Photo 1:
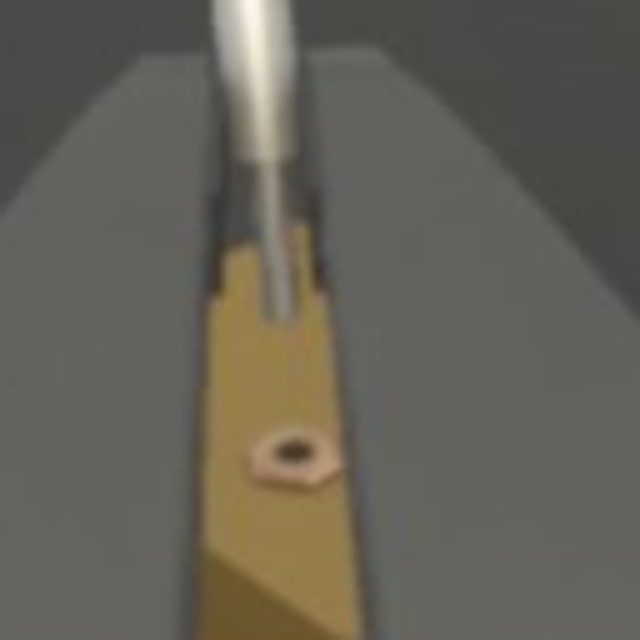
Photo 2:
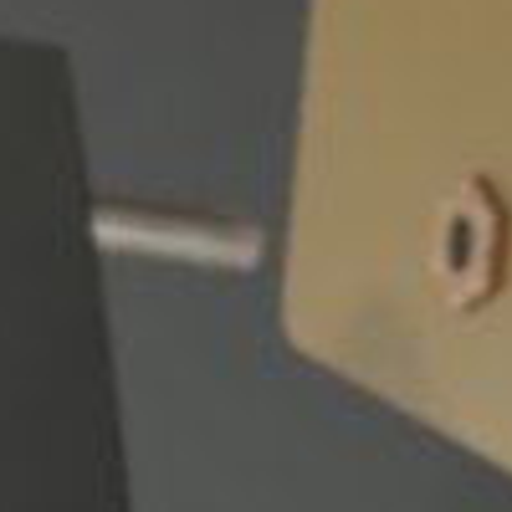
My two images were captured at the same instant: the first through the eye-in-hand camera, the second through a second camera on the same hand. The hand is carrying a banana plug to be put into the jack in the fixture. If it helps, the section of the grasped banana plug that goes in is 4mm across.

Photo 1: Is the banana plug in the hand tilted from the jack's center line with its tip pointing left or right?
right
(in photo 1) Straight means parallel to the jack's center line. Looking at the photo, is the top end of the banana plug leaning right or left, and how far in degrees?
Left, 4°
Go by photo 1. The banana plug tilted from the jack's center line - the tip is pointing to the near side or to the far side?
near side
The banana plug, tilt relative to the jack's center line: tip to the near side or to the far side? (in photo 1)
near side
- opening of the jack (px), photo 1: (294, 452)
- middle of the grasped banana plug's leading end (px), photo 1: (284, 321)
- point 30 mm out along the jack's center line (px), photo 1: (287, 203)
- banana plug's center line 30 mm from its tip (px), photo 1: (254, 31)
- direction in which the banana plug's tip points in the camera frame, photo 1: [0.10, 0.98, 0.18]
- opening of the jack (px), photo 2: (460, 243)
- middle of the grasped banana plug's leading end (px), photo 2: (261, 243)
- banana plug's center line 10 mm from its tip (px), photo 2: (130, 224)
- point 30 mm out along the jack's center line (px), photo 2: (90, 227)
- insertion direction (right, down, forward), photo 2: [0.97, 0.08, 0.24]
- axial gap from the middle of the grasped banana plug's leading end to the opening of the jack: 16.6 mm
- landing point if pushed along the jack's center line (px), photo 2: (458, 250)
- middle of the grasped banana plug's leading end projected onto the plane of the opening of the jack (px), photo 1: (288, 453)
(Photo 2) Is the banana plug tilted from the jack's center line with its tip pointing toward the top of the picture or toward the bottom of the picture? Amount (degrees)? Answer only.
down, 5°
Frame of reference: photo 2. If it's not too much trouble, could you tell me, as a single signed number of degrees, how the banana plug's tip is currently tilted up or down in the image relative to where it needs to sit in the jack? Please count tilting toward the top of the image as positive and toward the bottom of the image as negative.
-5°
